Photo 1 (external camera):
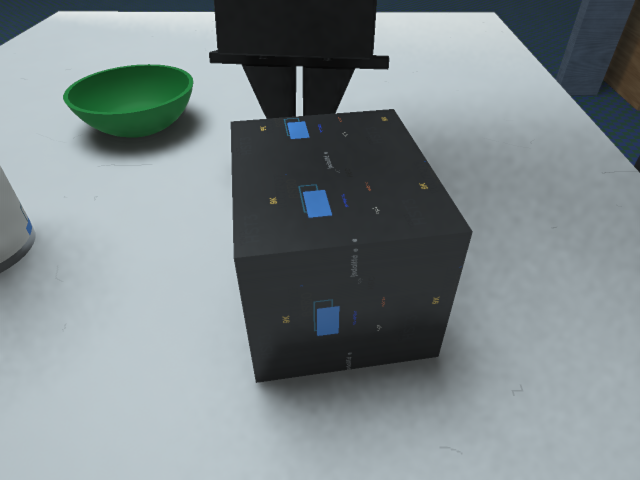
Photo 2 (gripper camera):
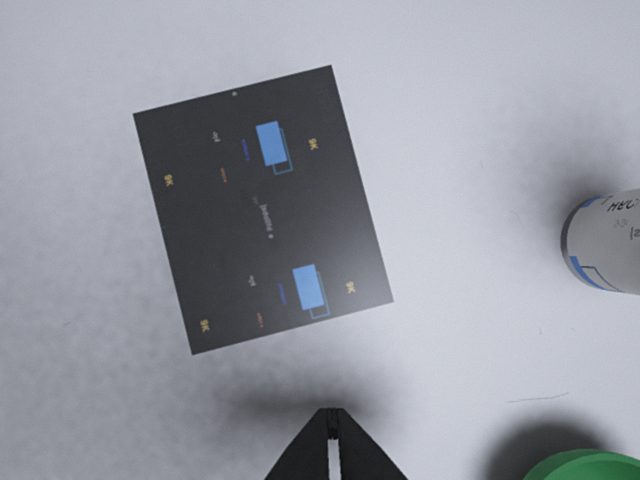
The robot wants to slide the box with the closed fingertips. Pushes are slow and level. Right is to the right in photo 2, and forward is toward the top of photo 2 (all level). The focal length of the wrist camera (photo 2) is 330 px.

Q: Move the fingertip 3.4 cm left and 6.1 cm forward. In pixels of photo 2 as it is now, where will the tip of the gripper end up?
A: [265, 292]

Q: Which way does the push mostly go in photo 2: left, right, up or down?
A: up

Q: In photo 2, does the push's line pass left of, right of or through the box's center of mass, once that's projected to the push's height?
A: Left of it

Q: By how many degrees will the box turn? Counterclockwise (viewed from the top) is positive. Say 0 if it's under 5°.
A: -11
